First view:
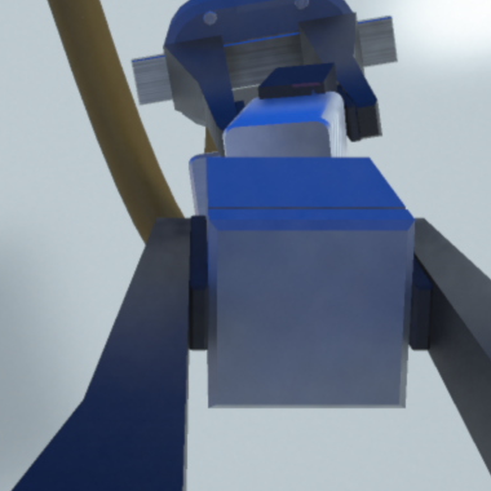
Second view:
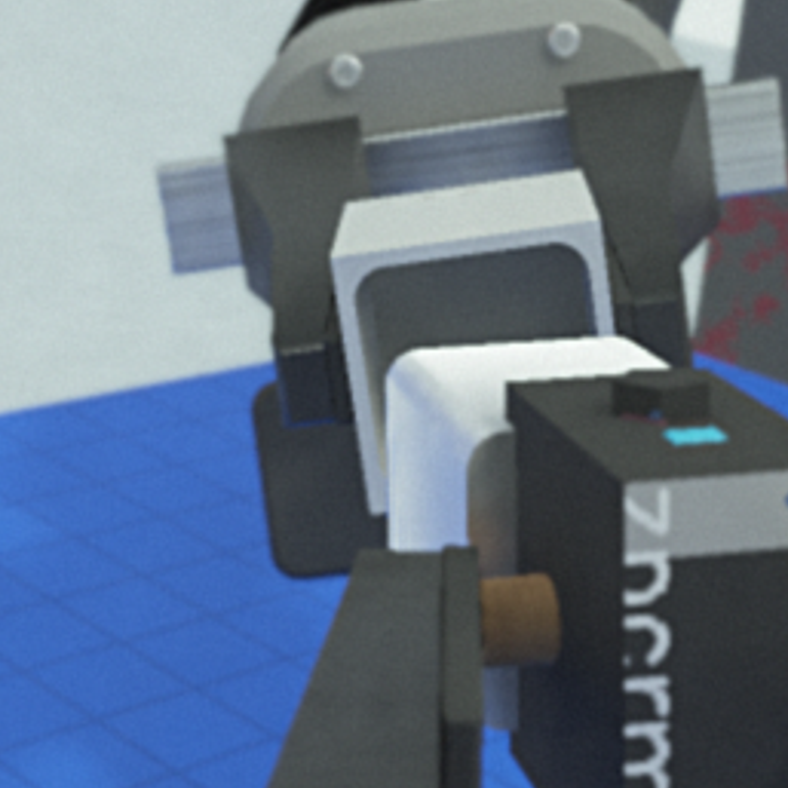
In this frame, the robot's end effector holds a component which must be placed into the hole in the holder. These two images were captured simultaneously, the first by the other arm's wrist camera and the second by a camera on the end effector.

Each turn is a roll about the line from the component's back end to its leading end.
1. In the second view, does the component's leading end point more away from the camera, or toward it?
away
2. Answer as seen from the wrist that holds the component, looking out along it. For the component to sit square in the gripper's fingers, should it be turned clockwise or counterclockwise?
clockwise
